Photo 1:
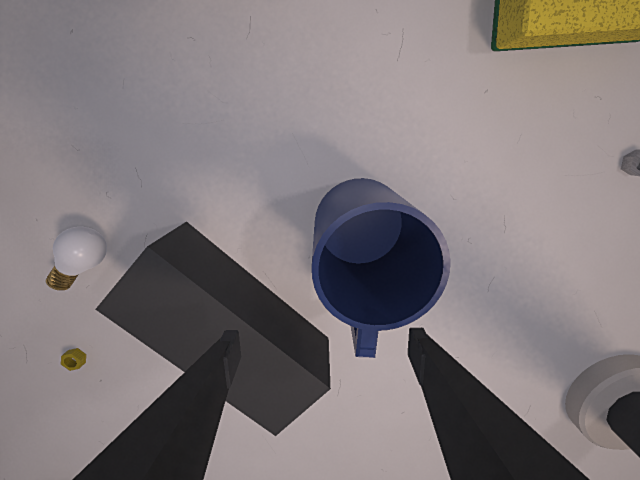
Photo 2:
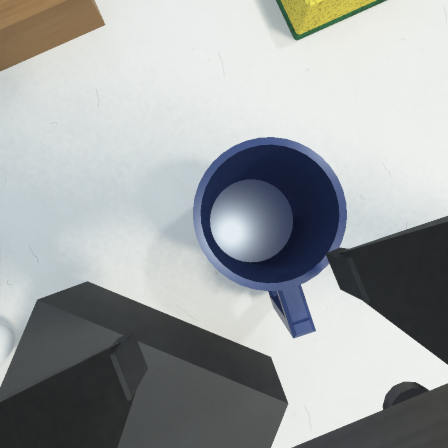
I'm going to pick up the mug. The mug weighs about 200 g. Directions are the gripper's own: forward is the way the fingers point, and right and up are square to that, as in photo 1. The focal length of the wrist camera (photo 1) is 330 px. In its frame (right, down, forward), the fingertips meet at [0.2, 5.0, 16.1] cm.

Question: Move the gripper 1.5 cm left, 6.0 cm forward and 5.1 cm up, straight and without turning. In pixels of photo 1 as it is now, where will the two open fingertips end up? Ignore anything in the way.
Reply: [231, 215] and [364, 213]

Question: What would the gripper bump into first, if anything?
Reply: The mug
